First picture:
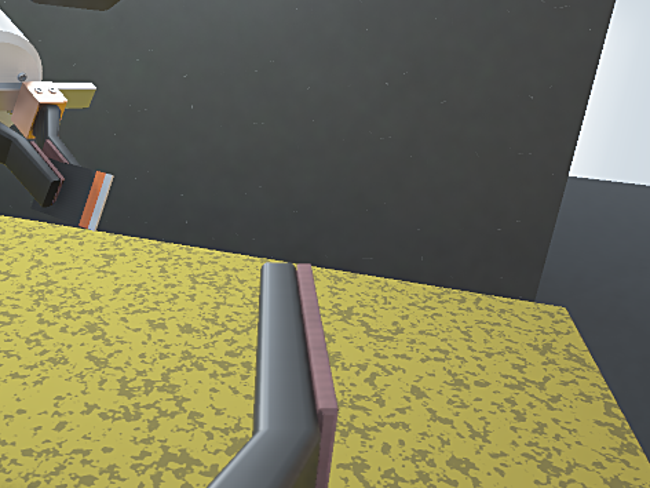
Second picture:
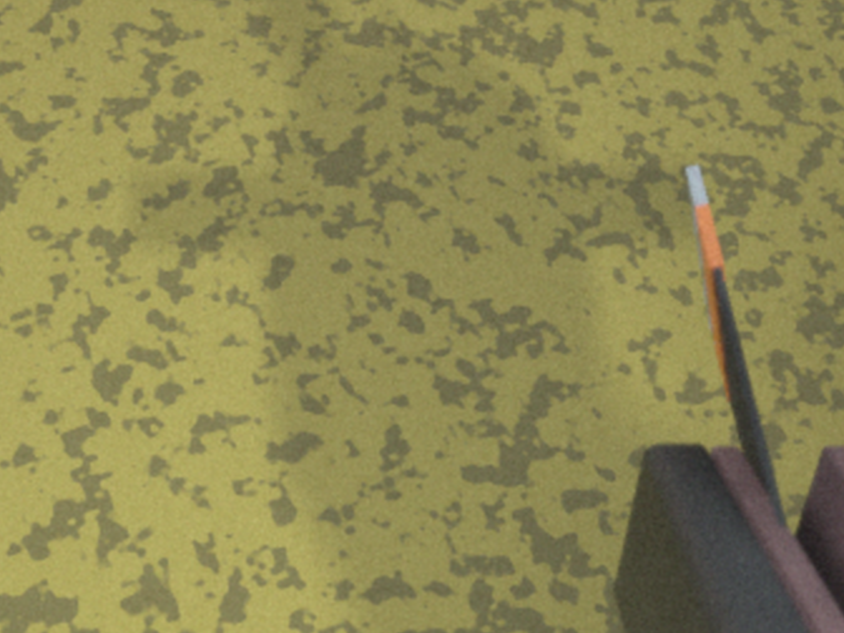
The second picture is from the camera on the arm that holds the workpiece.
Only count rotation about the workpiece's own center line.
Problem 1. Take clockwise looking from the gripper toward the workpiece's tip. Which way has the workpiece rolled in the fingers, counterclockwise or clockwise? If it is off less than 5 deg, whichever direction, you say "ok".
Counterclockwise
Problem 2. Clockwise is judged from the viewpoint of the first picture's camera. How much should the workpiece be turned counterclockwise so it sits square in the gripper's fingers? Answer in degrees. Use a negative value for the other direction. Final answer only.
23
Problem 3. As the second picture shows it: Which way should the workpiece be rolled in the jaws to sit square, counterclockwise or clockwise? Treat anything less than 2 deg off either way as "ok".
Clockwise
